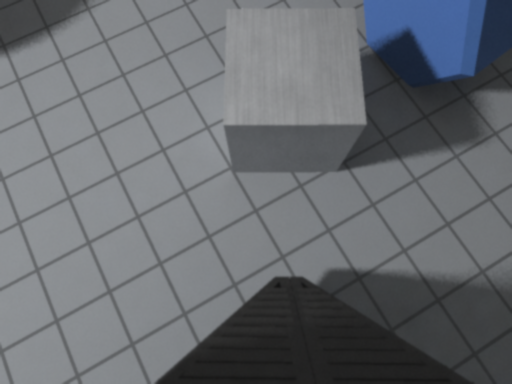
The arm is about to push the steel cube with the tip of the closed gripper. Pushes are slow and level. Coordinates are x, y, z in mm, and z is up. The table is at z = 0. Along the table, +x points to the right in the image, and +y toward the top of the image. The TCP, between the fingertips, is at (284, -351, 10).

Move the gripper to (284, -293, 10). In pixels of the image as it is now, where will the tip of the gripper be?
(284, 134)

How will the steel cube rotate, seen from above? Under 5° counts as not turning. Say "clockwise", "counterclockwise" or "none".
none

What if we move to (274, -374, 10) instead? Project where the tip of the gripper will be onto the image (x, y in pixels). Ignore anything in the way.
(260, 372)

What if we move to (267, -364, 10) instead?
(236, 339)

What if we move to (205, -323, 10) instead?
(63, 212)
